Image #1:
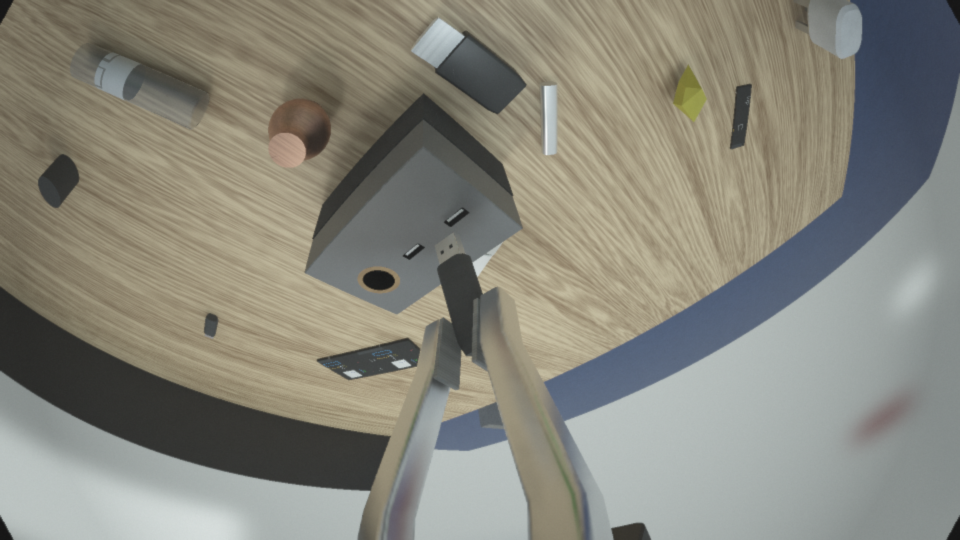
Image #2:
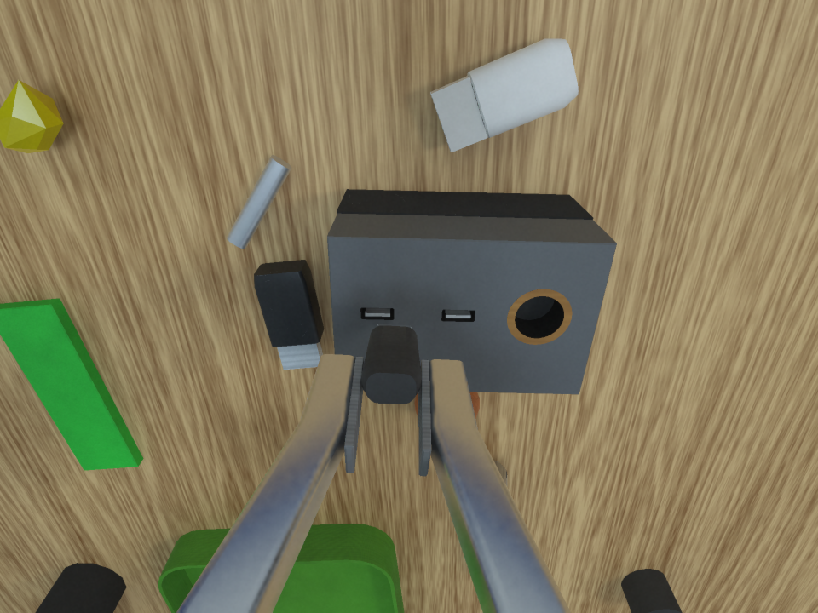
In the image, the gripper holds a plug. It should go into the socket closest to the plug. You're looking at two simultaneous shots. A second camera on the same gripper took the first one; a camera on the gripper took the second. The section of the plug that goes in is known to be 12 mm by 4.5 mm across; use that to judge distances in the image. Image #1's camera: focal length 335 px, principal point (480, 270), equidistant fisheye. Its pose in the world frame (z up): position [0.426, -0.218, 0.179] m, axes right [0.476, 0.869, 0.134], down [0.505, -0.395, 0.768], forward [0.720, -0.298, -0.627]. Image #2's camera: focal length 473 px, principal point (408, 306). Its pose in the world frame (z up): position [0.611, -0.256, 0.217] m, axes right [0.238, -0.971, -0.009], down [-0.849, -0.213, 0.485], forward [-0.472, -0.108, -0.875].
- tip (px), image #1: (446, 240)
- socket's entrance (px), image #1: (456, 217)
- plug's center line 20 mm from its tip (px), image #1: (458, 278)
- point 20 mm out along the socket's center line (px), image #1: (460, 248)
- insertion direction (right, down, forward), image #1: [-0.13, -0.77, 0.63]
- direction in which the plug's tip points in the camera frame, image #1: [-0.29, -0.86, 0.42]
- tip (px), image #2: (394, 330)
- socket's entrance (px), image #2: (377, 313)
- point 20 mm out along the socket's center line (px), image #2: (373, 342)
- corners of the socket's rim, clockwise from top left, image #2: (360, 307), (394, 308), (393, 320), (360, 319)
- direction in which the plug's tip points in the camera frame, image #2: [-0.02, -0.23, 0.97]
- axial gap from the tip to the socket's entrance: 10.4 mm
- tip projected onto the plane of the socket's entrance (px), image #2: (395, 316)
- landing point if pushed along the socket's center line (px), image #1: (445, 224)
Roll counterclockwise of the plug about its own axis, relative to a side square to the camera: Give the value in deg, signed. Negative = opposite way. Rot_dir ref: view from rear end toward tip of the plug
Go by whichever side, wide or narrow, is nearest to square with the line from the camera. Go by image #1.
33
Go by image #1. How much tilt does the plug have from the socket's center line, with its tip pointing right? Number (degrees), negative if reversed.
-9
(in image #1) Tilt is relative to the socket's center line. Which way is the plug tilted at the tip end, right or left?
Left
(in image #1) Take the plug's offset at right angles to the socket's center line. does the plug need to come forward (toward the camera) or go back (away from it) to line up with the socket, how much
forward, 3.7 mm
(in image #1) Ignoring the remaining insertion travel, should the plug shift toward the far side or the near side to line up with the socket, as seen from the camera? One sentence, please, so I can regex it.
It should shift toward the near side.
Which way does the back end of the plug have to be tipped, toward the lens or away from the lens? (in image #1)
Toward the lens
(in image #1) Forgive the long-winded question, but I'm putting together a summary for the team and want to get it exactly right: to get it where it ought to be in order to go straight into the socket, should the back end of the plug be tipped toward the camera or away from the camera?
Toward
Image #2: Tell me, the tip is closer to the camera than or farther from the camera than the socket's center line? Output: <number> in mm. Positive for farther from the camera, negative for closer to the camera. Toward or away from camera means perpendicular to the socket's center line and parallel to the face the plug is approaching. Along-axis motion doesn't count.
0.2
